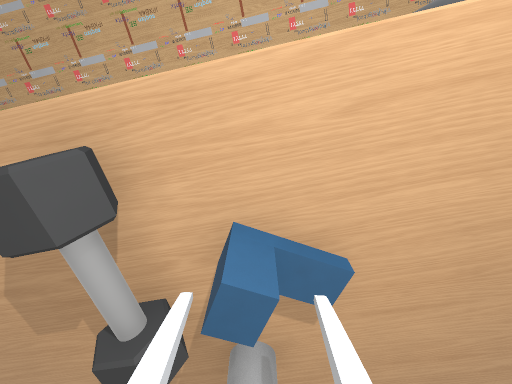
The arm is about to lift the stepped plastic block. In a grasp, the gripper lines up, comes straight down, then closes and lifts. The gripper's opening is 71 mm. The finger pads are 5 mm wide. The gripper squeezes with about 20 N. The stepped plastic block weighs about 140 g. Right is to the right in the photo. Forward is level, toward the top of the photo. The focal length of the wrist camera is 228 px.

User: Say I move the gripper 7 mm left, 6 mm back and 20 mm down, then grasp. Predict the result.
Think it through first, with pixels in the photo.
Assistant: Open fingertips: (192, 278) and (296, 281)
Their height above the table: 45 mm
Way in: clear.
The fingers overlap it by 23 mm from their tips.
Width at the pads: 39 mm
Once gripped, the pads press on it about 20° from head-on.
Weight: about 140 g
Center of mass: (265, 275), 21 mm horizontally from the middle of where it's gripped
The pads can hold that.
Answer: It's held firmly, and lifts cleanly.

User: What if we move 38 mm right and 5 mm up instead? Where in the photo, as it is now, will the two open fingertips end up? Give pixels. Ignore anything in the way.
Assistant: (257, 302) and (383, 305)

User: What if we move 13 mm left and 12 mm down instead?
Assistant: (178, 279) and (289, 281)
